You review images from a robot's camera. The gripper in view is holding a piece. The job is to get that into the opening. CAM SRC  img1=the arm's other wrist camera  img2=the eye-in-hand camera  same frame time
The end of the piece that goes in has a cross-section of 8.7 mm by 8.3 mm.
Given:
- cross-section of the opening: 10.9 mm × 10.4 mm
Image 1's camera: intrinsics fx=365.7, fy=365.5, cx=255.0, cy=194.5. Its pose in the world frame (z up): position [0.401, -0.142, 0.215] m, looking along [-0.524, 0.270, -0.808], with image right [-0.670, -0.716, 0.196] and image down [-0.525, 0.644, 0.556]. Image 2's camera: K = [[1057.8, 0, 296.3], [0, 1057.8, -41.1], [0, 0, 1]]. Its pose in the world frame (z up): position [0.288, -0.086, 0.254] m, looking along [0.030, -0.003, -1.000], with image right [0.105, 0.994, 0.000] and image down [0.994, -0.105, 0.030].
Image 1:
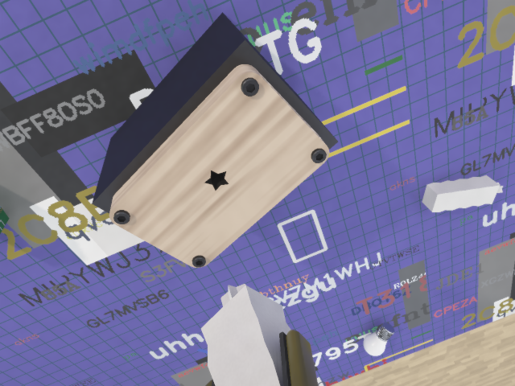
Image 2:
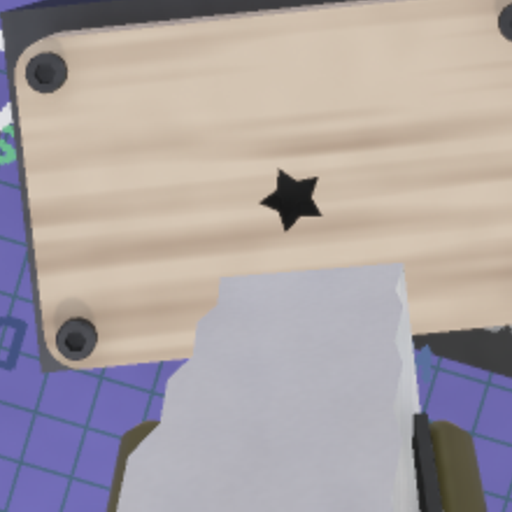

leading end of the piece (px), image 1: [234, 292]
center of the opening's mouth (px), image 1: [217, 179]
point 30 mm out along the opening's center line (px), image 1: [226, 222]
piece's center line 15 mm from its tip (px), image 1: [247, 331]
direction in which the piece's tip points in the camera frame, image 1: [-0.27, -0.49, 0.83]
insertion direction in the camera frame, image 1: [-0.20, -0.56, 0.81]
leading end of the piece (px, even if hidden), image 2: [326, 310]
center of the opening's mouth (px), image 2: [292, 199]
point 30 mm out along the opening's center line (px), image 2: [291, 255]
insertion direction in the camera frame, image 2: [0.00, -0.03, 1.00]
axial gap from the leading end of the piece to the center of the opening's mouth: 58.7 mm
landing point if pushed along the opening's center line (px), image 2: [316, 181]
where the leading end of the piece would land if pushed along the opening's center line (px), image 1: [214, 189]
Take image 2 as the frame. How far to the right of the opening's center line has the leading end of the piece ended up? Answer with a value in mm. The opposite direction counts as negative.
3.9
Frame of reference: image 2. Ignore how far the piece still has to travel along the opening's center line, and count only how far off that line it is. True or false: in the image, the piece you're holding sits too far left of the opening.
False
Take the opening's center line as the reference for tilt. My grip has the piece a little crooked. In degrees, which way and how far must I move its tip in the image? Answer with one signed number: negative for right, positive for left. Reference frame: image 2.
6°
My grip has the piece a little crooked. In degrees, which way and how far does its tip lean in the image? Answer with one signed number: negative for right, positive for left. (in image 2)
-6°
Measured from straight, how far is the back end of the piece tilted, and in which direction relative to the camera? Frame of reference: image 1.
4°, toward the camera
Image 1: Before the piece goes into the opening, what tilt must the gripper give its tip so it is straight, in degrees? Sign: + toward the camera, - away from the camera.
+4°
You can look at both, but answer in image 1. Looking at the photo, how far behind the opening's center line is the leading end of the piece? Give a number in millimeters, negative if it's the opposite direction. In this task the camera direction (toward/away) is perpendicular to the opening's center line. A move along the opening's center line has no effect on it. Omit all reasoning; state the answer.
4.6
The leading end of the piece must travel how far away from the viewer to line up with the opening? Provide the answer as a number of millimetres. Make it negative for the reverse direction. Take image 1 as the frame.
-4.6
